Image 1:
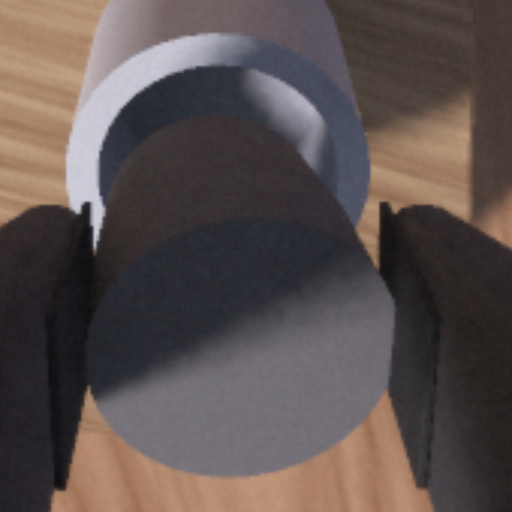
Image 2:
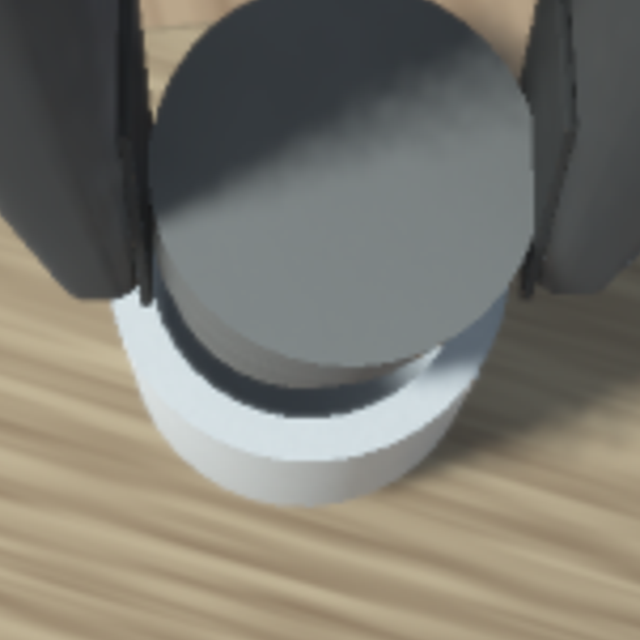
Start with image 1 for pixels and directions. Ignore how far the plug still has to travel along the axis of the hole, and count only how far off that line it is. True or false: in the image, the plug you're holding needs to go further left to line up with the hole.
False

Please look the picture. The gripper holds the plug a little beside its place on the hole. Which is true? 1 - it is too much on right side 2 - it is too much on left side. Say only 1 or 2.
2

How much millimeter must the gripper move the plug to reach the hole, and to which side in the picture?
0.6 mm to the right

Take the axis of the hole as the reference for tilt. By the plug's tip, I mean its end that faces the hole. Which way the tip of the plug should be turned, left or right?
It should be turned to the right.

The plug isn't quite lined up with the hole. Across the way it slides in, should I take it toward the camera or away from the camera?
toward
